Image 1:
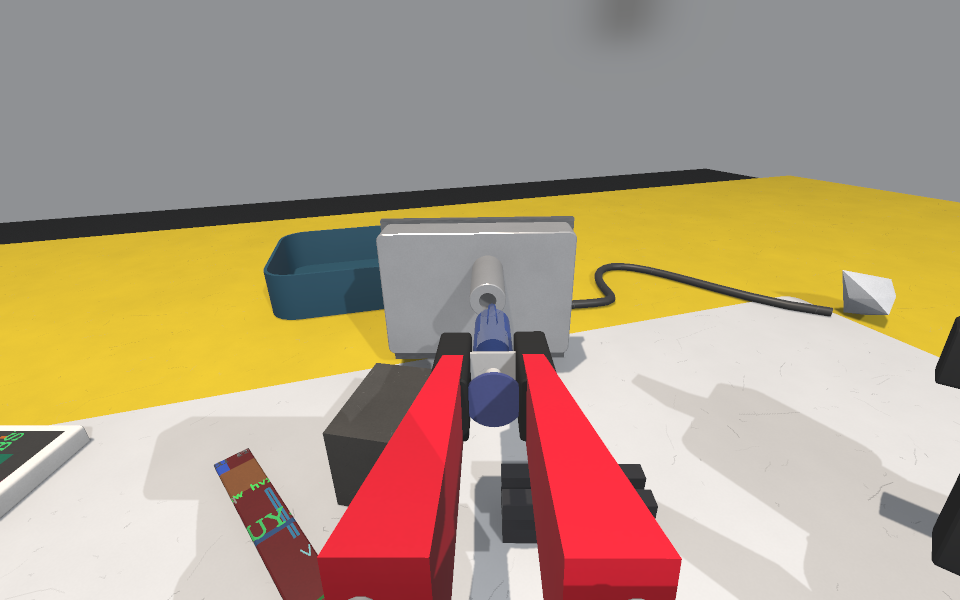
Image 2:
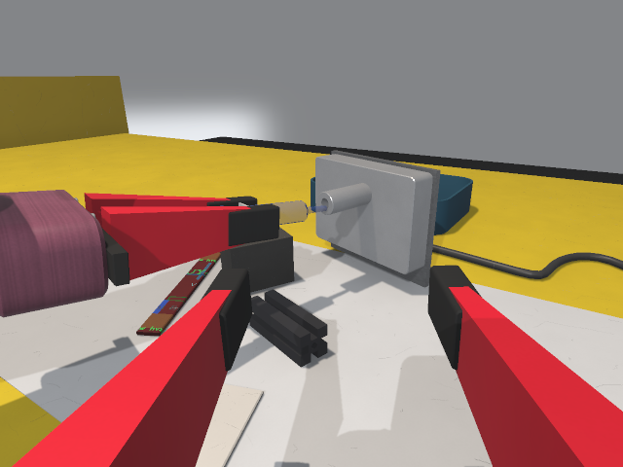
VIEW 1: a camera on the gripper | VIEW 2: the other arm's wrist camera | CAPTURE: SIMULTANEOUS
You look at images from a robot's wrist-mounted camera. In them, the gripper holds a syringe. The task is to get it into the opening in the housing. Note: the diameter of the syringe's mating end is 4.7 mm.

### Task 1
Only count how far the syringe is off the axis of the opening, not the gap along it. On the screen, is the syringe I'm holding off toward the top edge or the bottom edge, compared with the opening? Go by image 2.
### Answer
bottom
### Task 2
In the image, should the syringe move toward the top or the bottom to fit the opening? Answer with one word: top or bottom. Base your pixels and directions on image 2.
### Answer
top
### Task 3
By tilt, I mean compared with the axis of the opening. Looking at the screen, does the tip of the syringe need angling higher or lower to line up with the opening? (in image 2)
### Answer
Higher
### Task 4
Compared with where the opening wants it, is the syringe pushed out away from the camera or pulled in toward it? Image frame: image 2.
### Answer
Pulled in
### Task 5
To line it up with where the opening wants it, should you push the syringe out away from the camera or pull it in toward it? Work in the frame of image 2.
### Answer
Push out
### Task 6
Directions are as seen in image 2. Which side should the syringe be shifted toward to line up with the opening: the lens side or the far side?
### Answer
the far side
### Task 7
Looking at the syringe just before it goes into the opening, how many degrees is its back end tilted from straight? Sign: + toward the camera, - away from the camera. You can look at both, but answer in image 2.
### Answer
+2.2°
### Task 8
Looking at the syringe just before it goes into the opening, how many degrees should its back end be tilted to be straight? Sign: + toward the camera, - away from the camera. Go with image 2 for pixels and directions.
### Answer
-2.2°
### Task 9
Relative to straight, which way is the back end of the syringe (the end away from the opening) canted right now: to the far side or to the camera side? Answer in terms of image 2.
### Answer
Camera side
